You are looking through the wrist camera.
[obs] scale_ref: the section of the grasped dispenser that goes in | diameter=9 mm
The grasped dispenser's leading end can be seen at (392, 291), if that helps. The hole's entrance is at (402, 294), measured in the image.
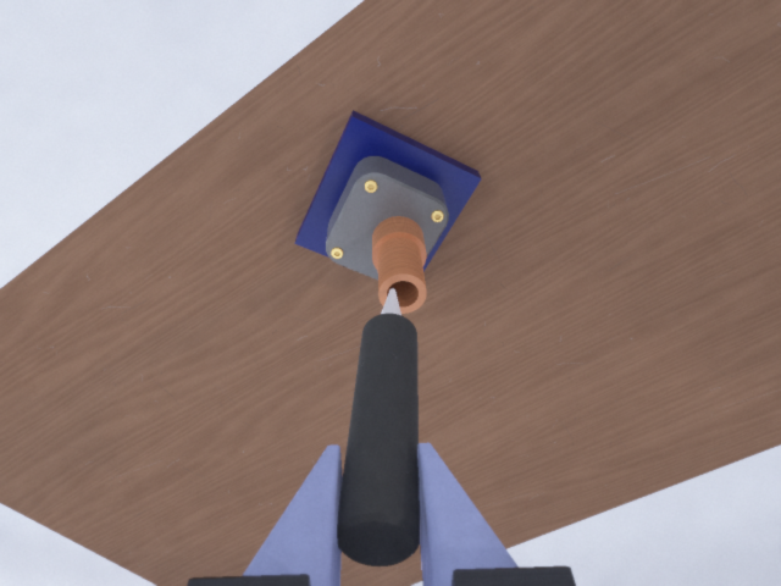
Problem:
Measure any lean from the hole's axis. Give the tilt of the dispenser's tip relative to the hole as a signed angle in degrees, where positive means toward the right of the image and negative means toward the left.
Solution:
+4°

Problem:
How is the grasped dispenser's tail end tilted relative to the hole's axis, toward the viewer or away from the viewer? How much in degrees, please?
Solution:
Toward, 3°

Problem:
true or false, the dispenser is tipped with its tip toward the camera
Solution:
false

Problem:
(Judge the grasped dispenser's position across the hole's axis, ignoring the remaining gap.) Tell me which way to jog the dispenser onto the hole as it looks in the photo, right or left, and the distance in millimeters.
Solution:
Right, 3.1 millimeters

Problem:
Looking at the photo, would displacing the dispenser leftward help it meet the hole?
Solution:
No

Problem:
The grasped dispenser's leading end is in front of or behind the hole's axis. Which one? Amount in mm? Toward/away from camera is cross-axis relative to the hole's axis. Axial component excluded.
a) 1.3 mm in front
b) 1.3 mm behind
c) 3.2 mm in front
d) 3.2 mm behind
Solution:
c

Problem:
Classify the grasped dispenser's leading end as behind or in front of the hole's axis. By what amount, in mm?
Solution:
In front, 3.2 mm

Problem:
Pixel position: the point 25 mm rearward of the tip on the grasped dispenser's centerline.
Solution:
(389, 338)

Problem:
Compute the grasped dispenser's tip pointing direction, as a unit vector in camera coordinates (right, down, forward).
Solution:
[0.04, -0.53, 0.85]

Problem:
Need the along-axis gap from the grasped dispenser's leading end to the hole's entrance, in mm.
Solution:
2.4 mm

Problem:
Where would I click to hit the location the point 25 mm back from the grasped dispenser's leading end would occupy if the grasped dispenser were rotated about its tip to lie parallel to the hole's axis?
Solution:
(395, 341)
